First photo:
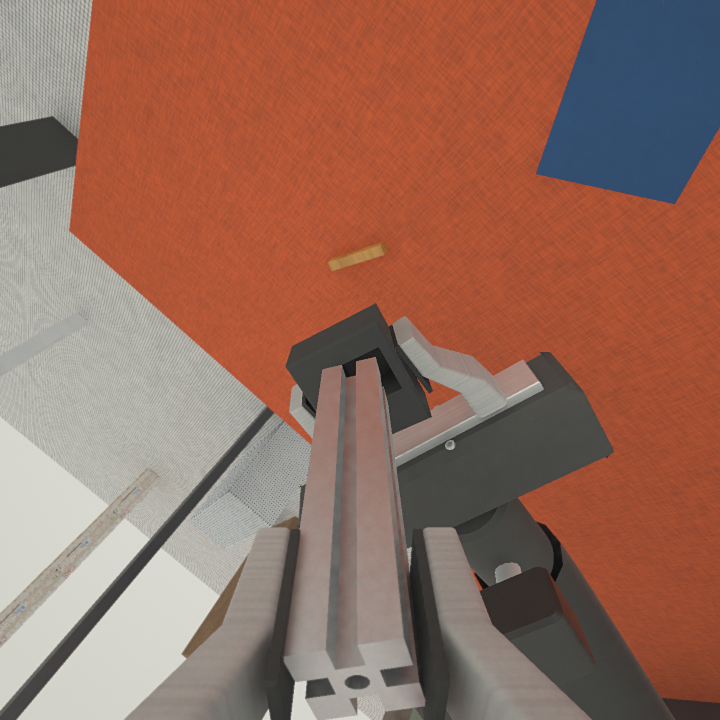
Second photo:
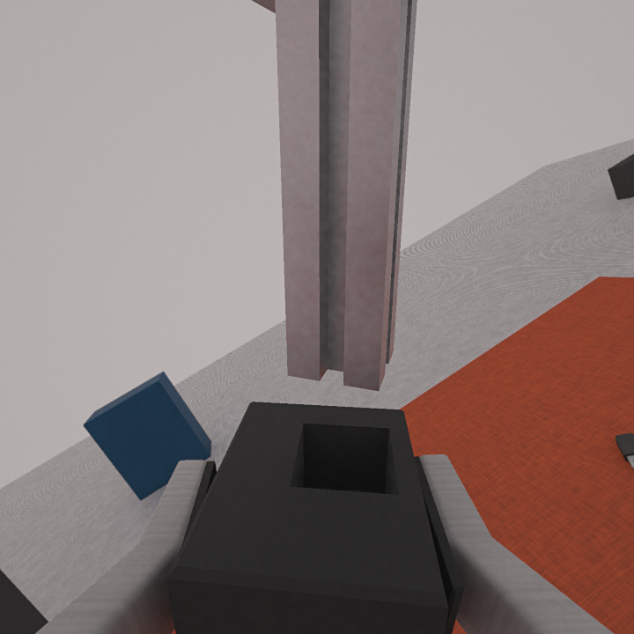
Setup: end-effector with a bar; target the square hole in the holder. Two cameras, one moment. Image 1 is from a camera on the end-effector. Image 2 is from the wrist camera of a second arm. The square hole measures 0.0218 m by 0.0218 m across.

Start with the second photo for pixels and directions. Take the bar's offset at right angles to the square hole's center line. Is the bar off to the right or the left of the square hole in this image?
The left
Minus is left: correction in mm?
0.8 mm
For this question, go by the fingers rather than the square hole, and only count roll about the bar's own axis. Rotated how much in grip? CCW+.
+14.4°
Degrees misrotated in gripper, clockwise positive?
-14.4°
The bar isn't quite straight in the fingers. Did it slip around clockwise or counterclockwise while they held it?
It slipped around counterclockwise, 14.4 degrees.
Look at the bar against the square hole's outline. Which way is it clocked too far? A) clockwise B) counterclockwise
A
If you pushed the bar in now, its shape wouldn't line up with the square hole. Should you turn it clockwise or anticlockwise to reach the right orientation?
Turn it anticlockwise.
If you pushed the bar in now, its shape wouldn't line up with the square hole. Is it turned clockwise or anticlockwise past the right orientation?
It's turned clockwise past it.
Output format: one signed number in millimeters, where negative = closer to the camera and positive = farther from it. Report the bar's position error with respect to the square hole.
8.6
